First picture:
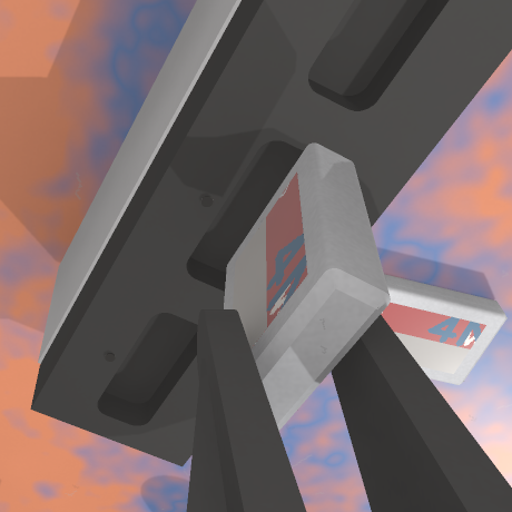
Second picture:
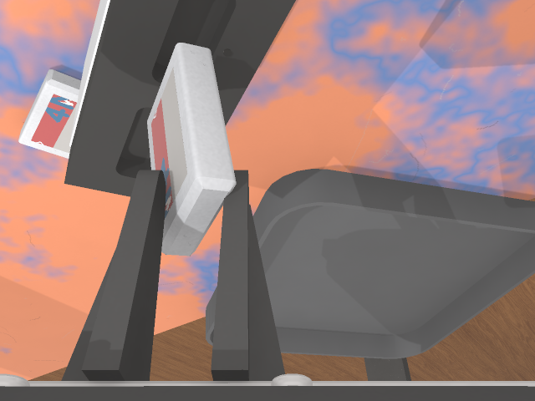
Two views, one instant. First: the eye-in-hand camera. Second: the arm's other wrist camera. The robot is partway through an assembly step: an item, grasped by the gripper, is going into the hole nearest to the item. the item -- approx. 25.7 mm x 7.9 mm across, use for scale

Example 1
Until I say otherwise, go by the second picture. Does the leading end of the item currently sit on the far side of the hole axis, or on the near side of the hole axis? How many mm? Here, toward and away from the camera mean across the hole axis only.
Far side, 6.2 mm
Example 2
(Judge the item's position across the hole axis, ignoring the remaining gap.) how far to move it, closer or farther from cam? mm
closer, 6.2 mm
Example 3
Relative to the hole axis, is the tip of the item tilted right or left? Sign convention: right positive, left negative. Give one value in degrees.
-7
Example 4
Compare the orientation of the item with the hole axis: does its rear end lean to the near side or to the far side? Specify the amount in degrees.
Far side, 1°
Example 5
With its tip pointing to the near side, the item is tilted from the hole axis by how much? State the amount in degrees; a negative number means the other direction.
+1
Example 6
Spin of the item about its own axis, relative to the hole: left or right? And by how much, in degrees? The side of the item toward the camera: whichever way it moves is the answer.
Left, 1°
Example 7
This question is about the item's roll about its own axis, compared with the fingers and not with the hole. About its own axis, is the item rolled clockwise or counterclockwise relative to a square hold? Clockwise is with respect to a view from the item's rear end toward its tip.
Clockwise
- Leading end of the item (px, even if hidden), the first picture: (286, 215)
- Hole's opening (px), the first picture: (252, 221)
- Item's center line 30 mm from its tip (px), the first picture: (293, 326)
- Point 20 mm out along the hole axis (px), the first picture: (265, 287)
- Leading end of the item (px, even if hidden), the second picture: (176, 84)
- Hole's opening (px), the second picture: (191, 40)
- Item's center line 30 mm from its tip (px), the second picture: (190, 189)
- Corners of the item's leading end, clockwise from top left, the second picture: (180, 42), (204, 47), (173, 120), (152, 116)
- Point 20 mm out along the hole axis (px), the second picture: (190, 102)
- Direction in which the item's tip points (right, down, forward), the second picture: [-0.18, -0.81, 0.56]
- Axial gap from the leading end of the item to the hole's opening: 8.0 mm
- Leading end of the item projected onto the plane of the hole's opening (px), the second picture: (177, 61)
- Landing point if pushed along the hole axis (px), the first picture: (279, 192)
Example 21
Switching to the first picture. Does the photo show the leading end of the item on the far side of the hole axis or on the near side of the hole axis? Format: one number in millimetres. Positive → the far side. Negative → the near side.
-4.1
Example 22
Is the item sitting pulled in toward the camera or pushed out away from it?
Pulled in toward the camera, 4.1 mm.
